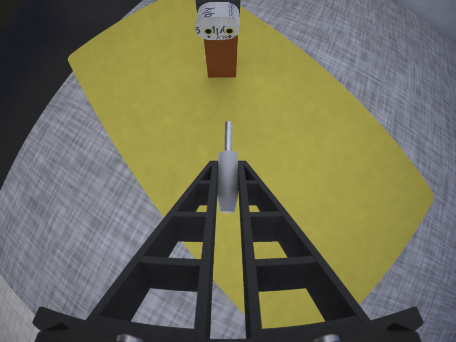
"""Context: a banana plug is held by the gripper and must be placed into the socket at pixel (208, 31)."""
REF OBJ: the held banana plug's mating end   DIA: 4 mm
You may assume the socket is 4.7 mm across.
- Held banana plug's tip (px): (228, 122)
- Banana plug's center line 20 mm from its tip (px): (228, 158)
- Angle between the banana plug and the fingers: 41°
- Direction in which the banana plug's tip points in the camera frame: [0.01, -0.95, 0.31]
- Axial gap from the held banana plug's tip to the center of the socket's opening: 79 mm
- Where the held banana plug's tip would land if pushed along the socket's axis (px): (228, 23)
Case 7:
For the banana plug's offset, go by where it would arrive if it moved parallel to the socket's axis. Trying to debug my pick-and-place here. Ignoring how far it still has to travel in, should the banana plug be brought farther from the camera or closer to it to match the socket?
Farther
